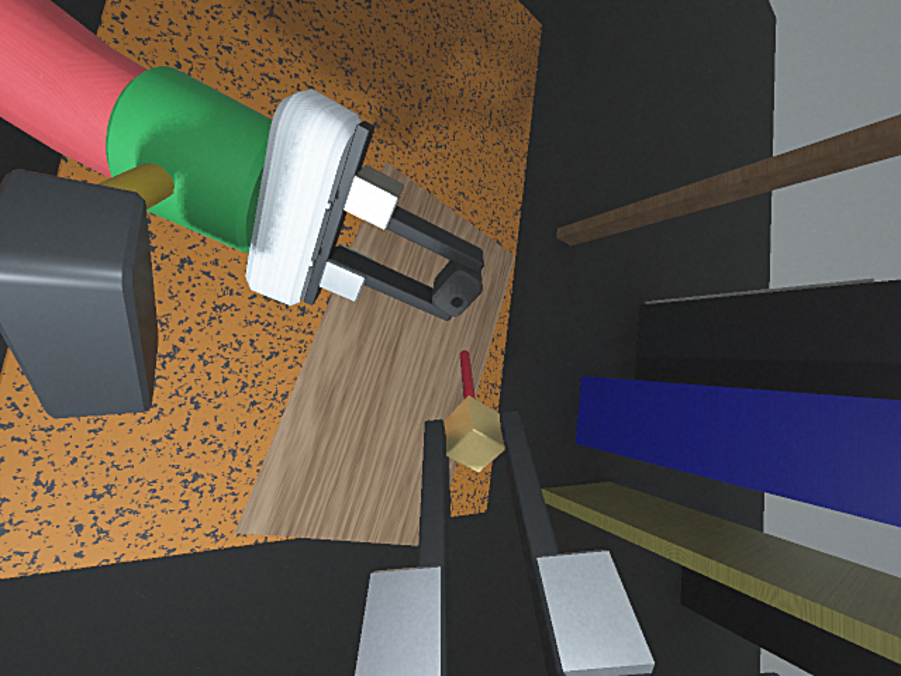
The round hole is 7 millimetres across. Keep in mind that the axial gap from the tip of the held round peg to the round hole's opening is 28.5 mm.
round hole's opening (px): [457, 302]
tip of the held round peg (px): [464, 354]
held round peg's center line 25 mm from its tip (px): [467, 381]
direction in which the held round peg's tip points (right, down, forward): [-0.03, -0.50, 0.87]
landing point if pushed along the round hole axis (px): [463, 323]
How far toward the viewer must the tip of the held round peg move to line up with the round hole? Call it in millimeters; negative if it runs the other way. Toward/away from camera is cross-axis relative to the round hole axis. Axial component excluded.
15
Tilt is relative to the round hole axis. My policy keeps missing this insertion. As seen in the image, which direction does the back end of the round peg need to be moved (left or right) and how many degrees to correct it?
Left, 3 degrees
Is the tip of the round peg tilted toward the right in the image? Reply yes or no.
no
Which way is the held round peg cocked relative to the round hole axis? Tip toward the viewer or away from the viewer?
away
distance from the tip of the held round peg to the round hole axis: 15 mm
